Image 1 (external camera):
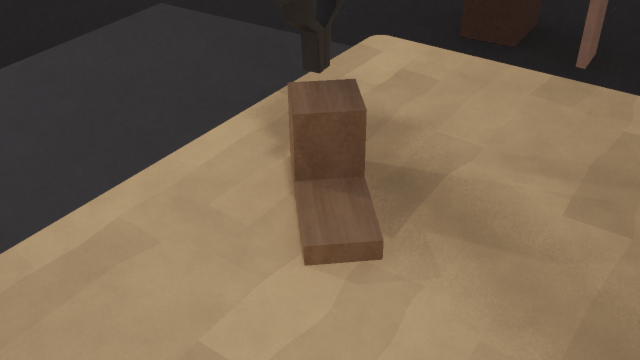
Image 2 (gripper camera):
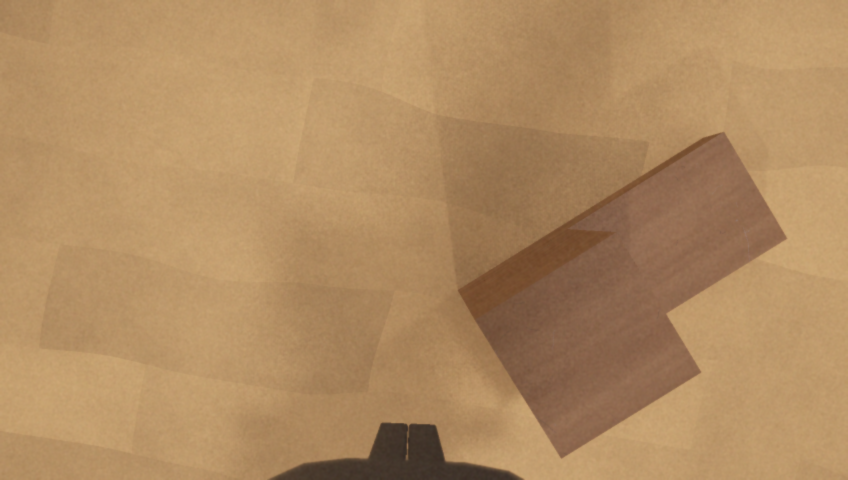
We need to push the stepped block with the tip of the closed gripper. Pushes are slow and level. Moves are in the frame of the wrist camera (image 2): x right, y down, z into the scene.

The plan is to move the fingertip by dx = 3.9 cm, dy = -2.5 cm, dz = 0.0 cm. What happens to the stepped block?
It slides along with almost no turn.
